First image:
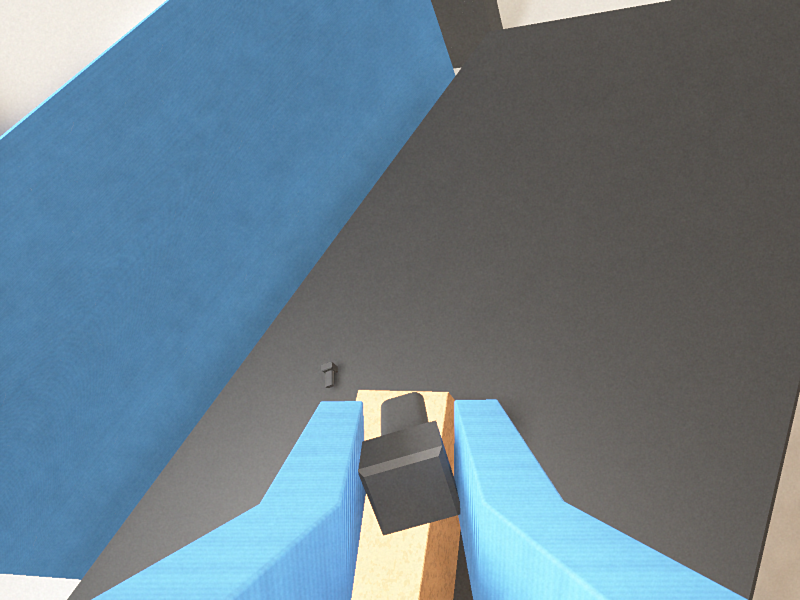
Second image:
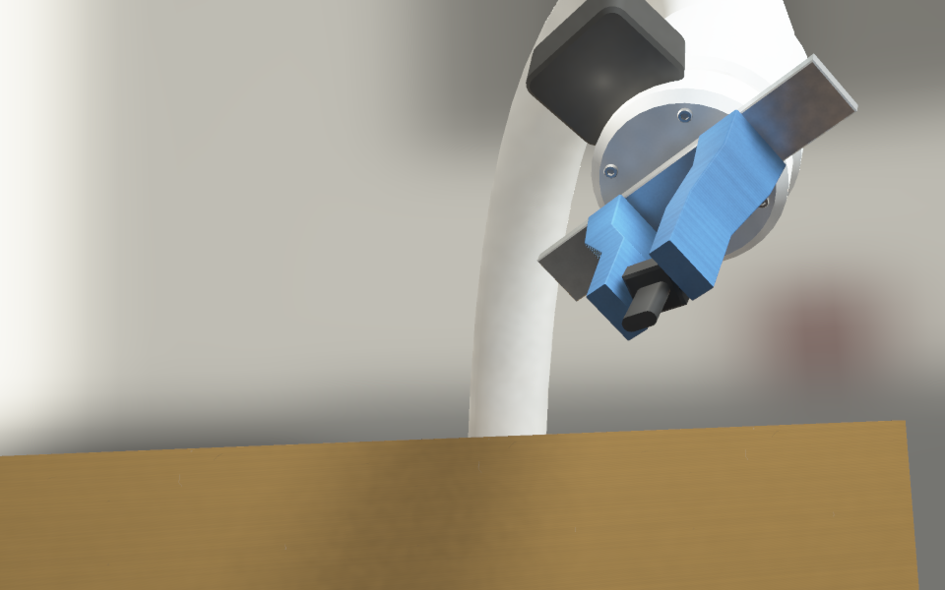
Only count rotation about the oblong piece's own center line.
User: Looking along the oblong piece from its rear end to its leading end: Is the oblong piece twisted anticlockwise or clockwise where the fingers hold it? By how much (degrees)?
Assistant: Anticlockwise, 16 degrees
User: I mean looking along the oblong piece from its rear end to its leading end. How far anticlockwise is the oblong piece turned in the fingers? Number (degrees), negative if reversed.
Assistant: +16
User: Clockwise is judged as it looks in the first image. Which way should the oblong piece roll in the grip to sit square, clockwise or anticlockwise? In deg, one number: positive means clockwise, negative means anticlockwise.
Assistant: +16
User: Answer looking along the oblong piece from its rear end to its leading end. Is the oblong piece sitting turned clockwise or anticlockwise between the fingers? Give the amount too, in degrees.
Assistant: Anticlockwise, 16 degrees
